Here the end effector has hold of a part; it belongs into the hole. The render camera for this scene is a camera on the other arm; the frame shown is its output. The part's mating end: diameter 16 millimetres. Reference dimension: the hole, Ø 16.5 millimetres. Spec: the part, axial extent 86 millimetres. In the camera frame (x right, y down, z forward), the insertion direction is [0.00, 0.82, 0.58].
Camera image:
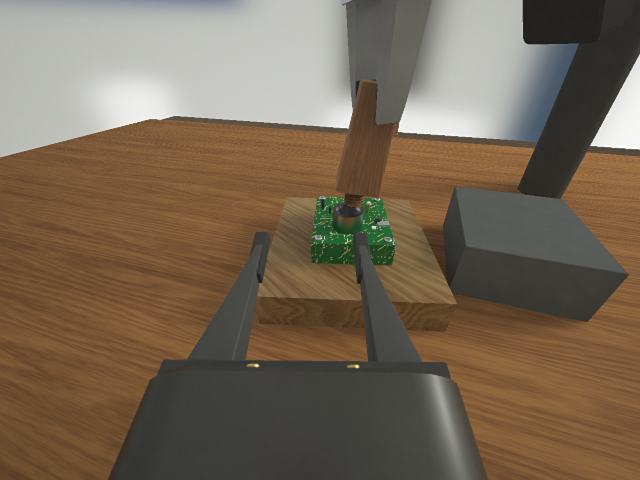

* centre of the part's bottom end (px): (352, 203)
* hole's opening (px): (348, 209)
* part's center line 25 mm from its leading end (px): (359, 173)
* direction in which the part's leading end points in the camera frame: [-0.14, 0.81, 0.57]
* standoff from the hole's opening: 4.3 mm
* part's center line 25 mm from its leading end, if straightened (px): (355, 173)
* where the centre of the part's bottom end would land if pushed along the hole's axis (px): (352, 207)
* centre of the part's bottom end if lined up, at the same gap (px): (348, 205)

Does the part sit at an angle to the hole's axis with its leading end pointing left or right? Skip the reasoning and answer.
left

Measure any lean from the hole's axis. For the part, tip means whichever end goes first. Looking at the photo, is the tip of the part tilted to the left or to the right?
To the left.

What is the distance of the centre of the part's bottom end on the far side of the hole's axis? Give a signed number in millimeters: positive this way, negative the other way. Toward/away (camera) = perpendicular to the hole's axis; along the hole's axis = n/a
3.8
